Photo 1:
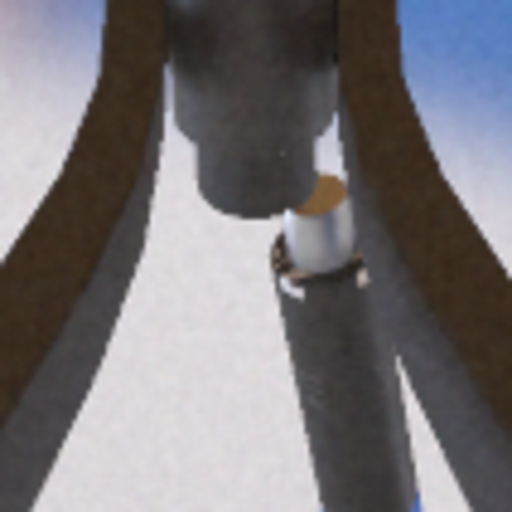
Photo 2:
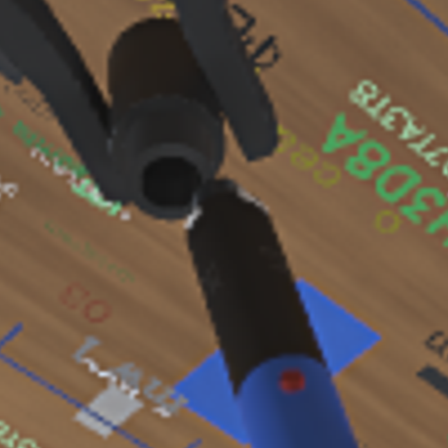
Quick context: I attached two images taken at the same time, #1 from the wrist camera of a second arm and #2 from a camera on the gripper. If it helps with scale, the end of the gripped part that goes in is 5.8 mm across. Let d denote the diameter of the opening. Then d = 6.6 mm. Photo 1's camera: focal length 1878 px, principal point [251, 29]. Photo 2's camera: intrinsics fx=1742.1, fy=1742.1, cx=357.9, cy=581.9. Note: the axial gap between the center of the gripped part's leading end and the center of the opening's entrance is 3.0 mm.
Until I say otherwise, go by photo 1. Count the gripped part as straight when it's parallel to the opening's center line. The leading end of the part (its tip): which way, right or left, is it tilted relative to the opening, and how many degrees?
Left, 7°
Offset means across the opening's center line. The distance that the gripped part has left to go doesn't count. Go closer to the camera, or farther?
Closer.
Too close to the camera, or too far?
Too far.
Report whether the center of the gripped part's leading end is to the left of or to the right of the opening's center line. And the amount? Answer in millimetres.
Right, 4.4 mm
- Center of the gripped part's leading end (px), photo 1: [312, 194]
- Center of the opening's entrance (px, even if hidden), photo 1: [257, 181]
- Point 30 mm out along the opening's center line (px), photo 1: [269, 458]
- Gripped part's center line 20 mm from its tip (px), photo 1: [347, 376]
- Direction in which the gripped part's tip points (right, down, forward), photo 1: [-0.17, -0.83, -0.54]
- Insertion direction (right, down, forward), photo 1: [-0.04, -0.84, -0.54]
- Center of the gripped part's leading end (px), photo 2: [218, 200]
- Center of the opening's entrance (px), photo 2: [170, 182]
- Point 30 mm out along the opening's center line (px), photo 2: [183, 361]
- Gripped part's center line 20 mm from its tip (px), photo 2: [255, 307]
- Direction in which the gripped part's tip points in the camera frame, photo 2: [-0.24, -0.67, 0.70]
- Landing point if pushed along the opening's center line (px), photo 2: [216, 184]
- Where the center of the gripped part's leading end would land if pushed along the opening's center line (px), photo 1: [312, 163]
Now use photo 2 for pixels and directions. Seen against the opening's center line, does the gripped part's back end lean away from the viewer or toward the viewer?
Toward
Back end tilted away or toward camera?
toward
